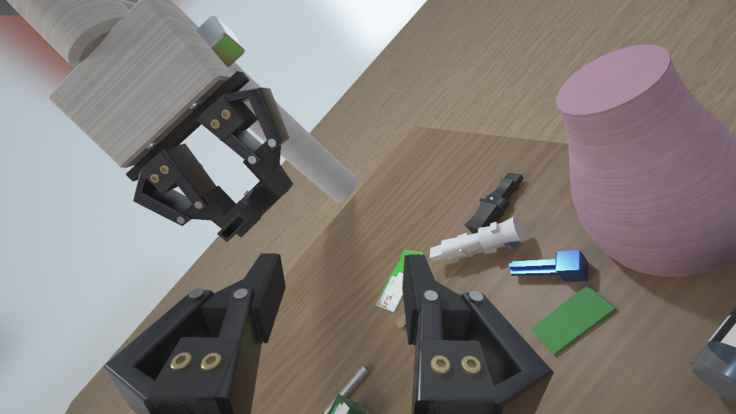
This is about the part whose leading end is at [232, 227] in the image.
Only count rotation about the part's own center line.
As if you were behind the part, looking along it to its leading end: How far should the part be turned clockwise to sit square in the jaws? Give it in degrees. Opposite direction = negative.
-5
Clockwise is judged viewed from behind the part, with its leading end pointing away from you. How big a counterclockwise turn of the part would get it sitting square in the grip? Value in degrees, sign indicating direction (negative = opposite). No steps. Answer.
5
